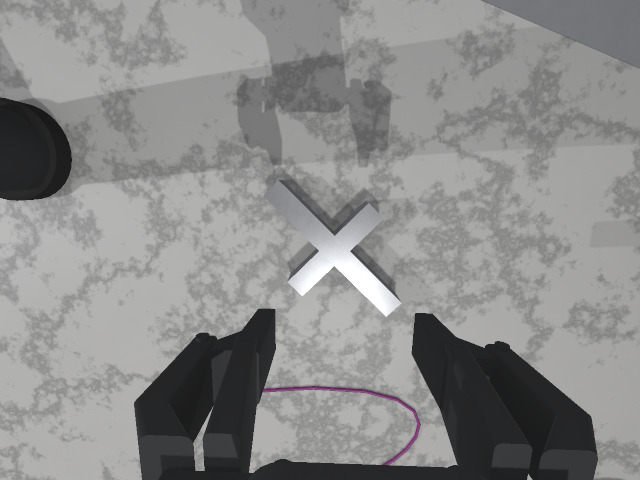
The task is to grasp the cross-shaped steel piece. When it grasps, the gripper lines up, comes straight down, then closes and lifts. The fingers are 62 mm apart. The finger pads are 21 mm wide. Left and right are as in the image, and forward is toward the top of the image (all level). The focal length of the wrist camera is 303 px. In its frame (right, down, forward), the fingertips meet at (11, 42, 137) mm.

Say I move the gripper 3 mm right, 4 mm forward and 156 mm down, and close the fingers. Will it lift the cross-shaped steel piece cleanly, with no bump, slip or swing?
Yes.

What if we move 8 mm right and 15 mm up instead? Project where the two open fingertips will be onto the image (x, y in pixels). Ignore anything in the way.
(289, 347) and (443, 352)

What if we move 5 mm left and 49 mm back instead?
(267, 424) and (396, 428)
